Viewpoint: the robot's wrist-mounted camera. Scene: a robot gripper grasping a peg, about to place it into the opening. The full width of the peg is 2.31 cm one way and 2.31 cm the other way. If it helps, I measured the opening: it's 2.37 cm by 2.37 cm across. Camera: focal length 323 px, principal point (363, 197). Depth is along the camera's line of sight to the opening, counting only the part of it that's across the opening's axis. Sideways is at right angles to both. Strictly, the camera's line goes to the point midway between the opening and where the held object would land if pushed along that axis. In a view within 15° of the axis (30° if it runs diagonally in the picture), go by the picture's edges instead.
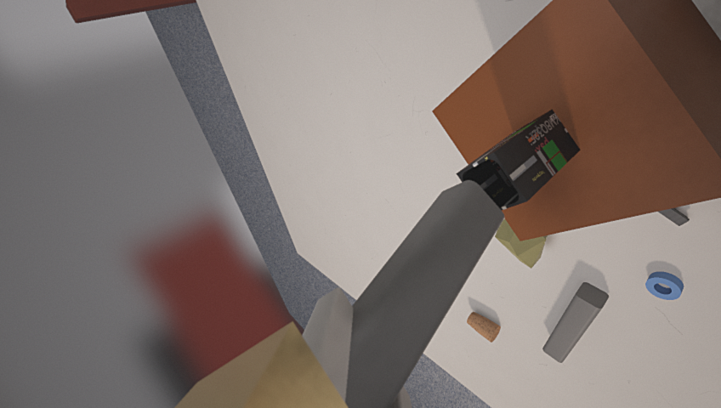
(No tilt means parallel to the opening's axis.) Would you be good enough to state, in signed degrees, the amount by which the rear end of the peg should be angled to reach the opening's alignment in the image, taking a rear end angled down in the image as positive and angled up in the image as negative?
-12°
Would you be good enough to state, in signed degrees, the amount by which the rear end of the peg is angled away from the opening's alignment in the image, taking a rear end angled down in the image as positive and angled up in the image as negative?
+12°
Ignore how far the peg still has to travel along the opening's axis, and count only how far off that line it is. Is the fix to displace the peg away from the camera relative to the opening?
Yes
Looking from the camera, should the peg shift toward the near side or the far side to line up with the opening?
Far side
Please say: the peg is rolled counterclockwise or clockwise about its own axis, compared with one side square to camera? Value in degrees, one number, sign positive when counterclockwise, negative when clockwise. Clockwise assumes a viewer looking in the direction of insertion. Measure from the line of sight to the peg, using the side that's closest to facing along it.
-25
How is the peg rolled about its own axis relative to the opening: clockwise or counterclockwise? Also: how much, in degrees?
Clockwise, 2 degrees
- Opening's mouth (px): (488, 186)
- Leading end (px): (470, 205)
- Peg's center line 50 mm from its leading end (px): (408, 294)
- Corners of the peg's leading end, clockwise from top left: (437, 193), (472, 177), (508, 218), (469, 229)
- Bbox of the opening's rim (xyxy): [459, 156, 522, 213]
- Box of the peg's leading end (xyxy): [437, 177, 508, 229]
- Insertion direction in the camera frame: [0.74, -0.47, 0.49]
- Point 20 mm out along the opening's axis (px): (464, 206)
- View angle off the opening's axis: 43 degrees
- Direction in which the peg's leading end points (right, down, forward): [0.61, -0.63, 0.48]
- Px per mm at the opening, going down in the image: 2.1
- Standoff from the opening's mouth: 22 mm
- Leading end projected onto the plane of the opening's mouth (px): (497, 183)
